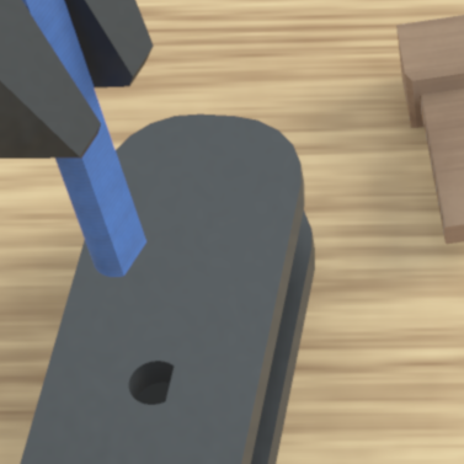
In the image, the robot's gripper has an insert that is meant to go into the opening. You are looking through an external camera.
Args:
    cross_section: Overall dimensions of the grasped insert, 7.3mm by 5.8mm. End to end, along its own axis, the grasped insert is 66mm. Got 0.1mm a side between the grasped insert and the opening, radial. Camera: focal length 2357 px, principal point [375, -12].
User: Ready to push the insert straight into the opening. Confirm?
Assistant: Not yet. Tilt the insert's top 3.5° right and 5.7° towards the camera, pivoting on its lower end. Twist it 15.9° counterclockwise, as seen from its top. Move the insert 9.4 mm away from the camera. Then guide it straight in.
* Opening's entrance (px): [154, 382]
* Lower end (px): [121, 255]
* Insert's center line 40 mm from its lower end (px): [39, 25]
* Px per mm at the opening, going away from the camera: 5.7
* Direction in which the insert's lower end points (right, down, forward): [0.17, 0.74, 0.65]
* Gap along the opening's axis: 41.0 mm
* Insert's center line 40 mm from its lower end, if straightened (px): [66, 41]
